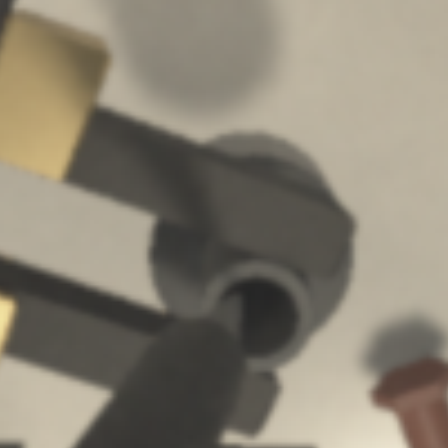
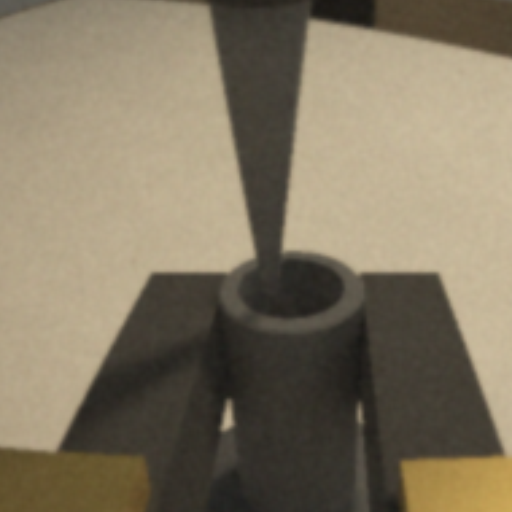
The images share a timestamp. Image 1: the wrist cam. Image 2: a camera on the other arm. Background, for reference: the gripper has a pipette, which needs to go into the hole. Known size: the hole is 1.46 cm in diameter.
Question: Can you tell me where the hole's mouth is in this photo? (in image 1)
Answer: (256, 317)

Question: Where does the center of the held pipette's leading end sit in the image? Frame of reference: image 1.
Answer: (236, 299)

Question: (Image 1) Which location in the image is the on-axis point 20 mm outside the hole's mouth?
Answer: (259, 355)

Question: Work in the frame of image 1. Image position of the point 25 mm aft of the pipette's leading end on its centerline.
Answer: (213, 338)

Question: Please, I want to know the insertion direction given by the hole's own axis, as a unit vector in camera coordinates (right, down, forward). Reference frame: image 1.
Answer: [0.08, -0.39, 0.92]

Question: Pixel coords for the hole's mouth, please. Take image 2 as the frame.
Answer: (291, 287)

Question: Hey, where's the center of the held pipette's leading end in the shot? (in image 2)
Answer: (270, 289)

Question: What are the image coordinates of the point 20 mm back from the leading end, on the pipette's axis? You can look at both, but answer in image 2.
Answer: (264, 154)

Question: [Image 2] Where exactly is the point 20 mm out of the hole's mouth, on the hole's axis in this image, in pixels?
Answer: (287, 150)

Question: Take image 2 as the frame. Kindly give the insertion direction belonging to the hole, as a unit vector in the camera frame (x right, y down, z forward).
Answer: [0.00, 0.84, 0.54]

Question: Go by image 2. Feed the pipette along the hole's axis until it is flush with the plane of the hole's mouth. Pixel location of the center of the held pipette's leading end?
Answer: (271, 307)

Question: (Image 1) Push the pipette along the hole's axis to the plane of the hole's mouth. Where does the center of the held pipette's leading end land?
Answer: (236, 294)

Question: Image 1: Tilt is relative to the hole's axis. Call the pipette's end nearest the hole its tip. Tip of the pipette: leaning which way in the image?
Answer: Right

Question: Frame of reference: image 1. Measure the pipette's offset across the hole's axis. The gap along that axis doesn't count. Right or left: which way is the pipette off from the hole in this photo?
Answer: It's off to the left.

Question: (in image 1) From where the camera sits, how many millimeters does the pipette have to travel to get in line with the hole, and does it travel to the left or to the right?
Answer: 3 mm, to the right

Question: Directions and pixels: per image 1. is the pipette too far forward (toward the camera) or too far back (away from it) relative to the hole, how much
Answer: too far forward, 4 mm

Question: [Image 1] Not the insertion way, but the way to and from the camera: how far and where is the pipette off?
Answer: 4 mm too close to the camera

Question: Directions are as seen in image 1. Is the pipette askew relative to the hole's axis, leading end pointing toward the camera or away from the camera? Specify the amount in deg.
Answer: away, 3°

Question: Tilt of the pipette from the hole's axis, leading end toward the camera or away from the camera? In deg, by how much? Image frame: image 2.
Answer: away, 8°
